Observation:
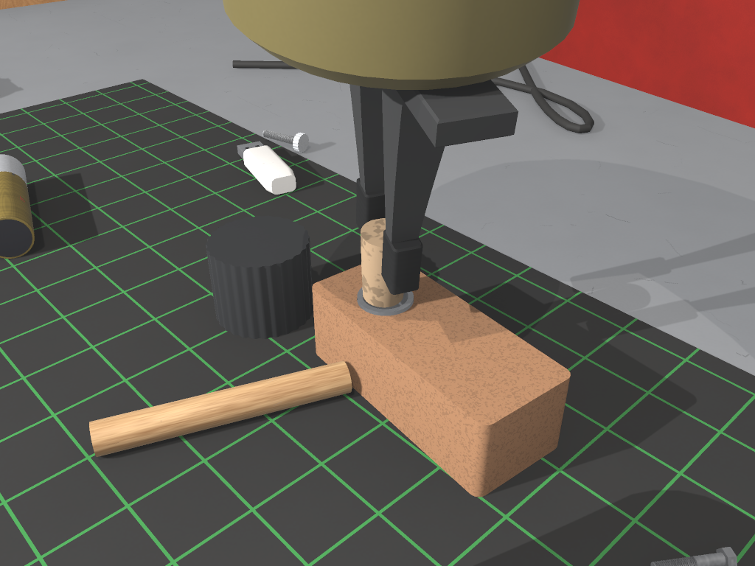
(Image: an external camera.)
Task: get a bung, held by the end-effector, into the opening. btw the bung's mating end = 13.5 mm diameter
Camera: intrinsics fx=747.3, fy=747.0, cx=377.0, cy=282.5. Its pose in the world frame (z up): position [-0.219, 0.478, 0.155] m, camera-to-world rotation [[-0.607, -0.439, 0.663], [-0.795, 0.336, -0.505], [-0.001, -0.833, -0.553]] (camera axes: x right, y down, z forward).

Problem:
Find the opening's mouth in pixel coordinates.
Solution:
[385, 295]
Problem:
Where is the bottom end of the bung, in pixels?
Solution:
[383, 294]
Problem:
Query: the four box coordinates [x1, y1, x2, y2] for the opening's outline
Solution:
[362, 283, 408, 309]
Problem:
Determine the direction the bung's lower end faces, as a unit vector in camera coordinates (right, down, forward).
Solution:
[-0.03, 0.77, 0.63]
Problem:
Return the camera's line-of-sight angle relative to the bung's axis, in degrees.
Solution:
49.9°
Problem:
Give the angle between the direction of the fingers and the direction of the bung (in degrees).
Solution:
4.5°
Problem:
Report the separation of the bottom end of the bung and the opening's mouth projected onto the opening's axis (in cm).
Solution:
0.1 cm
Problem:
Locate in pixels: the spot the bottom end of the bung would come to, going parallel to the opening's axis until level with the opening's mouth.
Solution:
[383, 296]
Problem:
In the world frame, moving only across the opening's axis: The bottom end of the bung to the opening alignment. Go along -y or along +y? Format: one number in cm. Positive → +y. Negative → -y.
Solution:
-0.1
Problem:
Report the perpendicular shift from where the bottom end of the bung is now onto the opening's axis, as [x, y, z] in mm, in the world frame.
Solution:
[-0.2, -0.7, 0.0]
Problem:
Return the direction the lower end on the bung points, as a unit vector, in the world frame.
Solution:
[0.10, -0.03, -0.99]
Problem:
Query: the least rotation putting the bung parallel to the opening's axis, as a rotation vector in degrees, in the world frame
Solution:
[2, 6, 0]
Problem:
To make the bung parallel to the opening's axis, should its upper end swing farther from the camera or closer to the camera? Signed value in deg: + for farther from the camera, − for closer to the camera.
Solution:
5.7
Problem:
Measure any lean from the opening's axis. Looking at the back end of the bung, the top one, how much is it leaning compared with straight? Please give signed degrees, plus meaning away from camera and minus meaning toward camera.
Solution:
-5.7°
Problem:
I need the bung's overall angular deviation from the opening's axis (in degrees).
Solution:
6.0°
